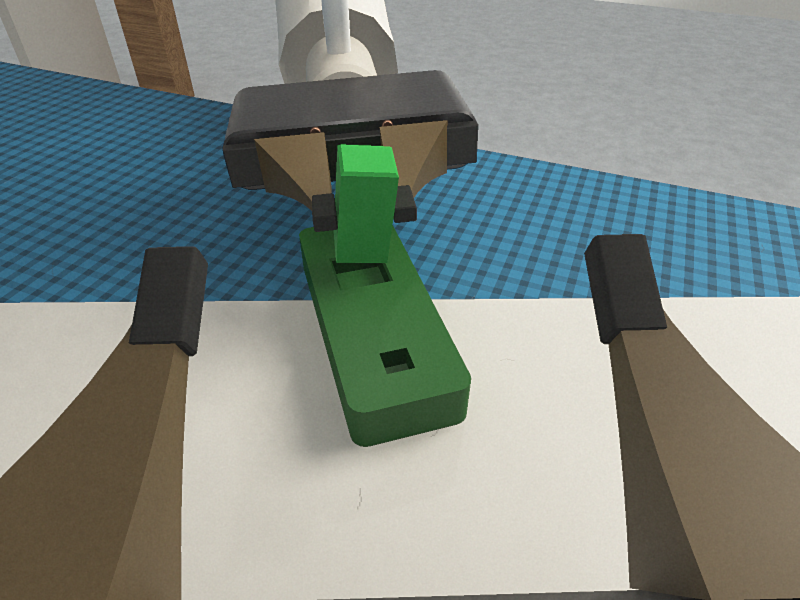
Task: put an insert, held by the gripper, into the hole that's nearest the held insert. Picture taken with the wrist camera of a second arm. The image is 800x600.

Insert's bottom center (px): (359, 248)
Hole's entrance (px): (360, 269)
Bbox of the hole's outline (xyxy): [331, 251, 390, 288]
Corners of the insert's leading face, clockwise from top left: (336, 234), (379, 235), (384, 263), (338, 262)
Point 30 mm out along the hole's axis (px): (357, 212)
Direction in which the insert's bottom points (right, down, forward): [-0.12, 0.71, 0.69]
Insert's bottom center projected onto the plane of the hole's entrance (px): (360, 269)
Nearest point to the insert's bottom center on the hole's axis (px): (359, 248)

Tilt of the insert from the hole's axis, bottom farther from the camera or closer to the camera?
Farther

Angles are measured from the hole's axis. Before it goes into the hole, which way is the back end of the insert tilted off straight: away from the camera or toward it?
The back end is tilted 3.5° toward the camera.

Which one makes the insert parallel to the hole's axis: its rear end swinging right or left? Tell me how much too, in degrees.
6.3° left

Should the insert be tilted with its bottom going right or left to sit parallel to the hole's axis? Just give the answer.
Right

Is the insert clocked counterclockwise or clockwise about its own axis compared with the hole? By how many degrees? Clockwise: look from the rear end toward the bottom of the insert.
8.8° clockwise

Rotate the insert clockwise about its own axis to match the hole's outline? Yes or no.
No
